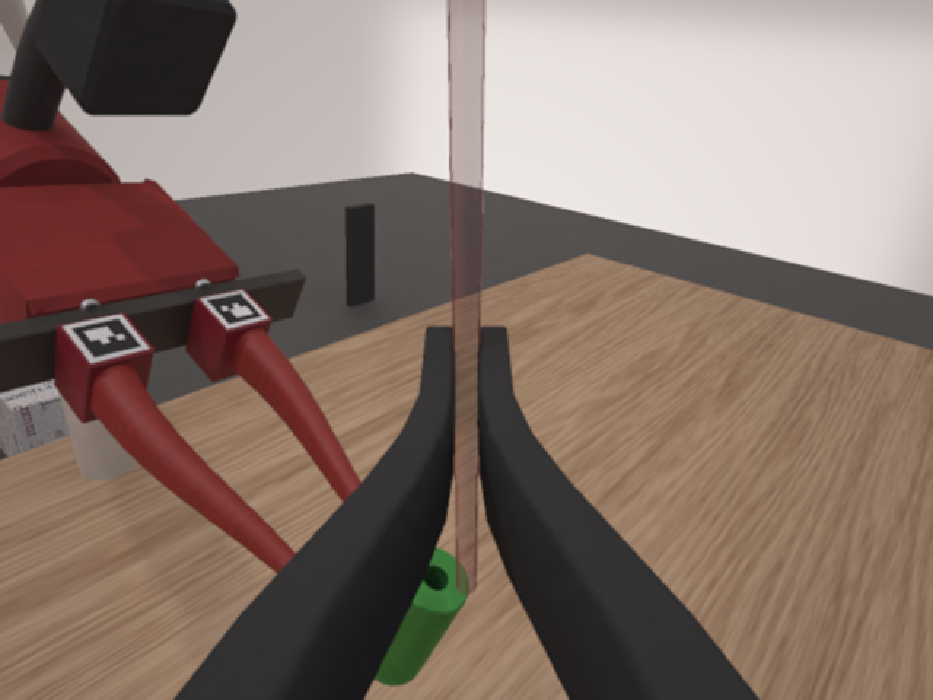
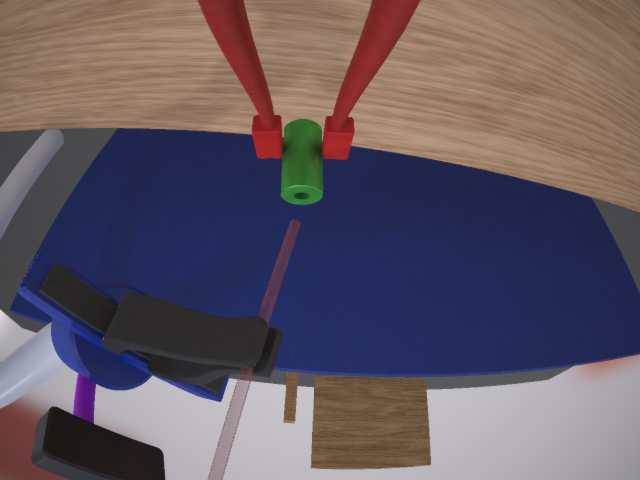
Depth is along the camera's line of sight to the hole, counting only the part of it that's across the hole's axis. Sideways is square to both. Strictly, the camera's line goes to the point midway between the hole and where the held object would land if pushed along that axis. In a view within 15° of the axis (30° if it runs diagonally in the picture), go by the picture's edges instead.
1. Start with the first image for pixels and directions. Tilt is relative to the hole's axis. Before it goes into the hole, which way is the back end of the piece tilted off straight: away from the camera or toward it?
The back end is tilted 10° toward the camera.
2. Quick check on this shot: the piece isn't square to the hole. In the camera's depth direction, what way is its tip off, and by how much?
Away from the camera, 10°
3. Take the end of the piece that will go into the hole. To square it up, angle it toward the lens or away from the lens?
Toward the lens
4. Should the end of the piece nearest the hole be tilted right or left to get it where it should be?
left
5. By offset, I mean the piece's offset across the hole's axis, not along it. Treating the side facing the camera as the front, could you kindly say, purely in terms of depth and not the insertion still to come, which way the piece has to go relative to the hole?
Toward the back
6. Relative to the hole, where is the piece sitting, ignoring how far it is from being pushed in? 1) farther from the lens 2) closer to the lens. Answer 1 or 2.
2
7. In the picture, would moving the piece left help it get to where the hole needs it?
Yes
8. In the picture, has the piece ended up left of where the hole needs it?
No
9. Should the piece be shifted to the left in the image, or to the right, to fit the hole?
It should be shifted to the left.
